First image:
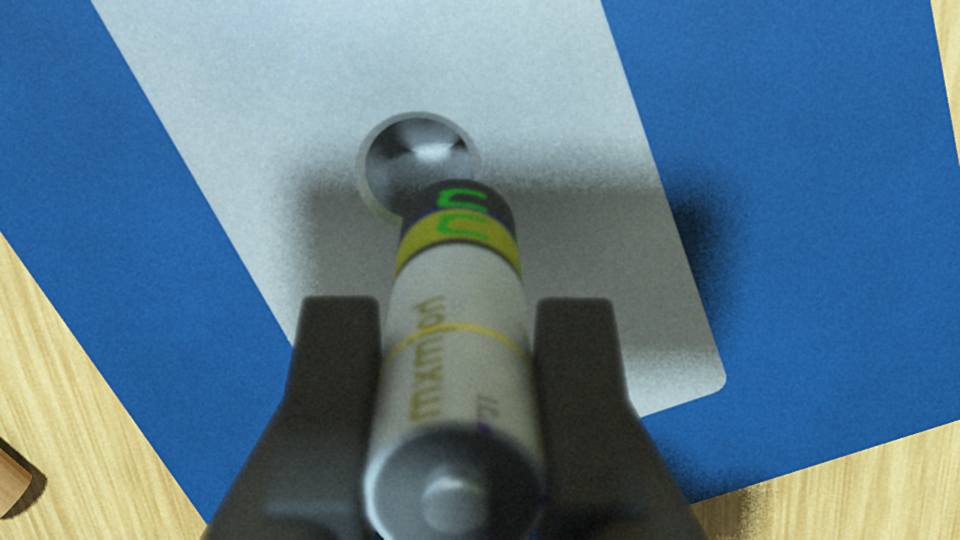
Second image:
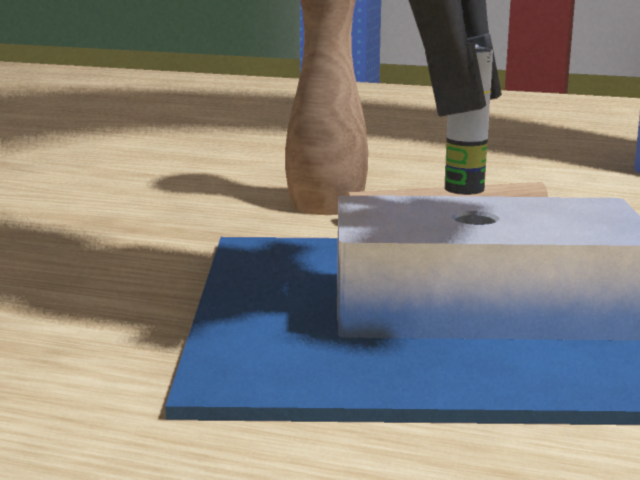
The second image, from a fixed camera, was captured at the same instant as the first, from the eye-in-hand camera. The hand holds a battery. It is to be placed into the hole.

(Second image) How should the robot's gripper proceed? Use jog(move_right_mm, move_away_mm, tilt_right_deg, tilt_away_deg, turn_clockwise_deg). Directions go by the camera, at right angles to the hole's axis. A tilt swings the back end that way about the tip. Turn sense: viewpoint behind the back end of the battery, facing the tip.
jog(4.6, 4.4, 0, 0, 0)
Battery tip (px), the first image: (458, 230)
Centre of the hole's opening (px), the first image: (418, 173)
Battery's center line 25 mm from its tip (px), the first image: (457, 332)
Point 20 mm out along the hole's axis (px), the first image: (411, 234)
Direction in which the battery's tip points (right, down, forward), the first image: [-0.02, -0.45, 0.89]
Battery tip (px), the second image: (464, 190)
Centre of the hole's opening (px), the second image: (475, 217)
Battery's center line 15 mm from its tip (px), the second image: (466, 148)
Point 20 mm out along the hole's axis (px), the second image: (478, 164)
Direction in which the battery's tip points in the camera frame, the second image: [-0.01, 0.95, 0.32]
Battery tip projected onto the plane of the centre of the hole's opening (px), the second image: (462, 220)
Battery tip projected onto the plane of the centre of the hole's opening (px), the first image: (458, 196)
